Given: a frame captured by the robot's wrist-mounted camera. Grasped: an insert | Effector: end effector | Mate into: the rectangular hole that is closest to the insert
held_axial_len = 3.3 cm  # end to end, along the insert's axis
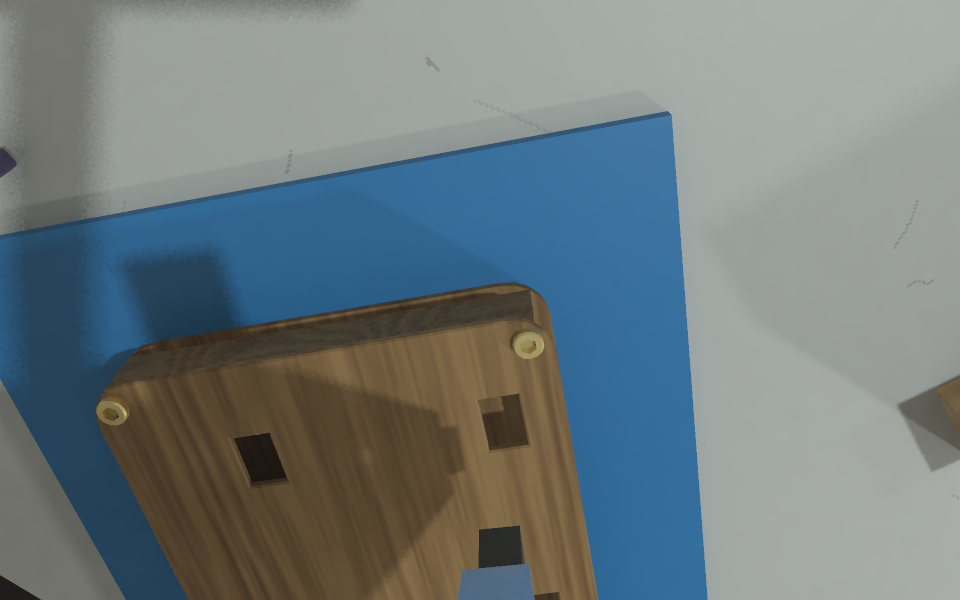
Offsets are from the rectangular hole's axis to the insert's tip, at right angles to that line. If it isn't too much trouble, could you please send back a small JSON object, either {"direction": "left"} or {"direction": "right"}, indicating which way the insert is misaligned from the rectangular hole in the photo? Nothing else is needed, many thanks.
{"direction": "left"}

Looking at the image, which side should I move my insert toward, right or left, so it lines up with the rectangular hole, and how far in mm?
Right, 1 mm

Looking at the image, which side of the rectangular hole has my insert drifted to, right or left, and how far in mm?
Left, 1 mm

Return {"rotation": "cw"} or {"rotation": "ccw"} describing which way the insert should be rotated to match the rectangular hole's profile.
{"rotation": "ccw"}

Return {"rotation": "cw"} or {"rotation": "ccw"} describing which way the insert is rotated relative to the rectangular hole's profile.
{"rotation": "cw"}

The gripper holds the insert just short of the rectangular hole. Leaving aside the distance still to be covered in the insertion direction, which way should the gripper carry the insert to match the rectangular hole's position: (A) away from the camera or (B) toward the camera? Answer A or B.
B

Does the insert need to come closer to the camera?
Yes.
